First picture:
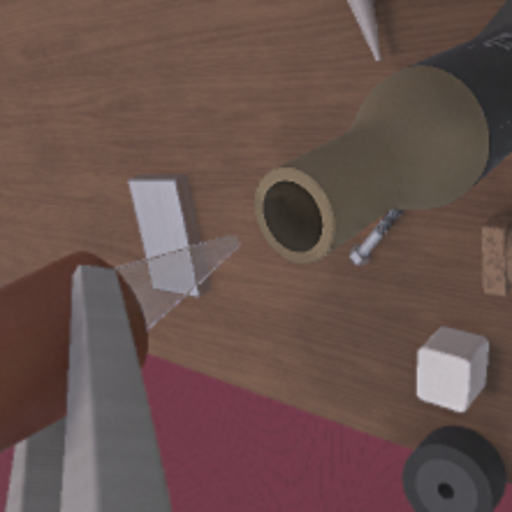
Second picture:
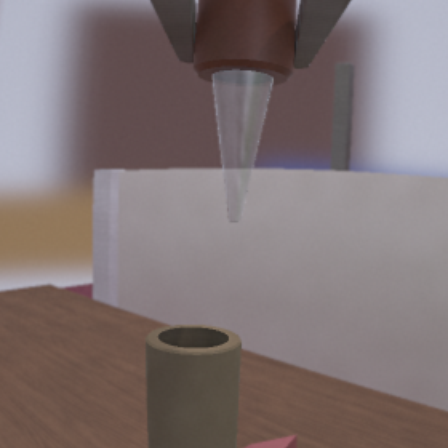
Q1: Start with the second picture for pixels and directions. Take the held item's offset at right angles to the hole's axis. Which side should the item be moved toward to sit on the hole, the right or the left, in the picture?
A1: left

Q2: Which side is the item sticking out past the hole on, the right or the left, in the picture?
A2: right

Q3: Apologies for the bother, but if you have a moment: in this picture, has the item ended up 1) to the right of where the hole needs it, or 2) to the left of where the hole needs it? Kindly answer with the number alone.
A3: 1
